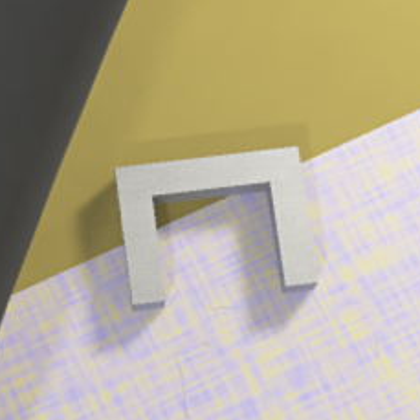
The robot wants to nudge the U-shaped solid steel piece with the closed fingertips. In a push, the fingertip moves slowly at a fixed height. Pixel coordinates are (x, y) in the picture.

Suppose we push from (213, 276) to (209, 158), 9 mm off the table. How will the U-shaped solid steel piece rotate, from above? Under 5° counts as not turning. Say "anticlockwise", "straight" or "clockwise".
straight

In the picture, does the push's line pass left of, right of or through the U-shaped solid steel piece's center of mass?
Through it
